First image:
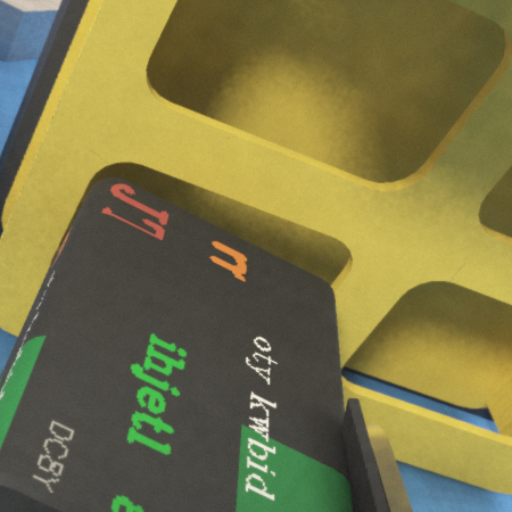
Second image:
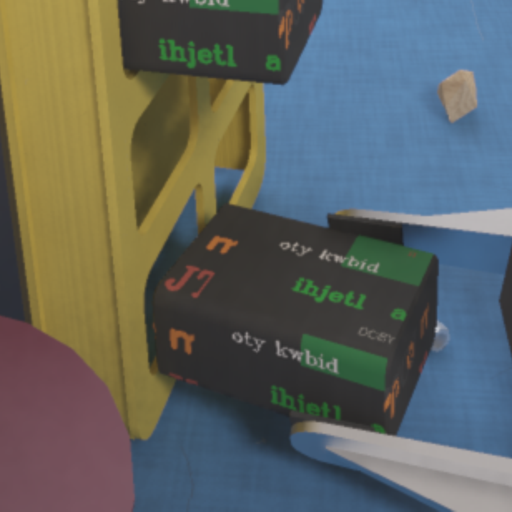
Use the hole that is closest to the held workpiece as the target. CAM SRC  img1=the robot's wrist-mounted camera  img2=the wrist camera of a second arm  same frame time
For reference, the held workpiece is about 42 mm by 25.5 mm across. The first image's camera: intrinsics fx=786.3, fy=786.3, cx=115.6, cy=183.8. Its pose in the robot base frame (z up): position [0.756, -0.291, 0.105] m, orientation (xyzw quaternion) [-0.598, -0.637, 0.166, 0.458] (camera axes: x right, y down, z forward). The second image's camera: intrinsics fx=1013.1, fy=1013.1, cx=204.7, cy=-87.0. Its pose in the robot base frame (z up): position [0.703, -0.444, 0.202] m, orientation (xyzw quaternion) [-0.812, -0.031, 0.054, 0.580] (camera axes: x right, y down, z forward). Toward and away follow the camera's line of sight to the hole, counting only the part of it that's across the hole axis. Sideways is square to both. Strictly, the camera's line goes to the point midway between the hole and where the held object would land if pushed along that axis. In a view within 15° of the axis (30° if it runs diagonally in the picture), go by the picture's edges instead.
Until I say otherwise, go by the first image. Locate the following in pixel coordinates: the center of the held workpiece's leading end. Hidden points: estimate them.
(187, 284)

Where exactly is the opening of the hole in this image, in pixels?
(198, 268)

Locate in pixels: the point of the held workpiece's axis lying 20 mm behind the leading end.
(171, 369)

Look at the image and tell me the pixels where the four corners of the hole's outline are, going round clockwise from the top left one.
(104, 150), (367, 250), (277, 366), (39, 285)

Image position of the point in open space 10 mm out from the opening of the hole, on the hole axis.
(201, 309)

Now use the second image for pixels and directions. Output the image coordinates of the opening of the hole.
(177, 274)

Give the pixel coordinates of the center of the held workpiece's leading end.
(193, 283)

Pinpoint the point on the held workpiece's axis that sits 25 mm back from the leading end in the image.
(285, 309)

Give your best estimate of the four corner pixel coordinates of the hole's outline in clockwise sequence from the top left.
(201, 174), (207, 265), (150, 387), (141, 285)

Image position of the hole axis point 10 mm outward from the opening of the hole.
(215, 280)

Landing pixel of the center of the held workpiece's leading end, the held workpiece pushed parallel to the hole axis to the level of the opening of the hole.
(174, 280)

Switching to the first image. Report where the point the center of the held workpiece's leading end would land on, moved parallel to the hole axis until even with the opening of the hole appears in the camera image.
(186, 264)

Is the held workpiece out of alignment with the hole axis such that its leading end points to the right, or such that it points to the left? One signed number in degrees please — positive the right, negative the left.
8

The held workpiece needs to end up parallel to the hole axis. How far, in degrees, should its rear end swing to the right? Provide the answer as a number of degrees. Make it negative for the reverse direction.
8

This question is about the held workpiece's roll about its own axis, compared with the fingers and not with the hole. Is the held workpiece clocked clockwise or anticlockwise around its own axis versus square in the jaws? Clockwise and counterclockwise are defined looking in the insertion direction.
Clockwise

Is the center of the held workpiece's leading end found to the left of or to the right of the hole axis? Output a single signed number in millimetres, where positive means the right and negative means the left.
-2.1

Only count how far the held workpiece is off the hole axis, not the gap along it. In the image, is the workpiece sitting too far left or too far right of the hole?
Left

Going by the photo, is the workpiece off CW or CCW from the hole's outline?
It's off 2° CW.

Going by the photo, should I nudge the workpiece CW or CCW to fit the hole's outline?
Nudge it 2° CCW.

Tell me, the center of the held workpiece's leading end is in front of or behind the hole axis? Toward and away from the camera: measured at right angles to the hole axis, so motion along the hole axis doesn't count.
In front

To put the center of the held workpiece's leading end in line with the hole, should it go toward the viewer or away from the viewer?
Away

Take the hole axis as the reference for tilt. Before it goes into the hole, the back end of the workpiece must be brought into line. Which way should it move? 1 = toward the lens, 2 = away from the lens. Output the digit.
2

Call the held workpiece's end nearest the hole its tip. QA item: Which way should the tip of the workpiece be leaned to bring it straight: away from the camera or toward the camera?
The tip should be leaned 5° toward the camera.

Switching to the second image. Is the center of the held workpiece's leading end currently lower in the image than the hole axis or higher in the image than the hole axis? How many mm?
Lower, 1.5 mm
